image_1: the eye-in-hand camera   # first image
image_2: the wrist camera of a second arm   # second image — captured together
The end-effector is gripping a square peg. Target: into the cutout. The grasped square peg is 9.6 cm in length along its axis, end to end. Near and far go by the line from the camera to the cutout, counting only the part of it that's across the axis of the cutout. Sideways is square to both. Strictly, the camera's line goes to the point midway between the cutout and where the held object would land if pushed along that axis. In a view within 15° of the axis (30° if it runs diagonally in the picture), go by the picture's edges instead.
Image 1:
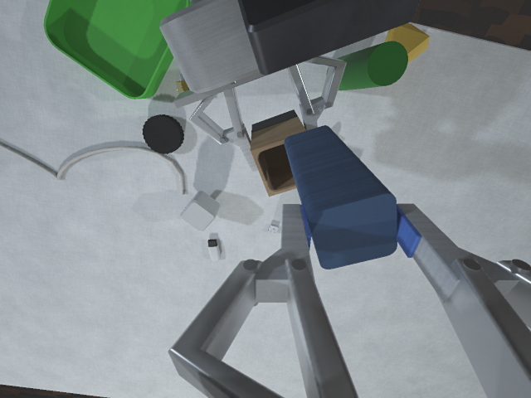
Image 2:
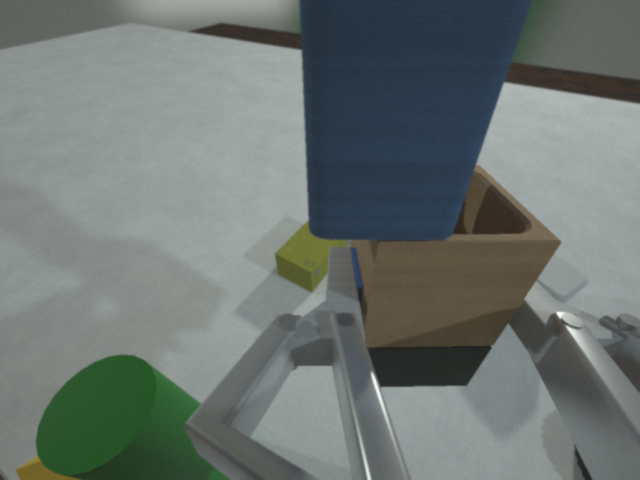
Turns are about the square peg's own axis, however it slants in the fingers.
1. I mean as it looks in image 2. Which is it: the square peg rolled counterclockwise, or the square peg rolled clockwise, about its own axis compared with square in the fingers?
counterclockwise

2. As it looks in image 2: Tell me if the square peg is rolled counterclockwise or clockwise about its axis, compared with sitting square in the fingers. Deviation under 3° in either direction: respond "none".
counterclockwise
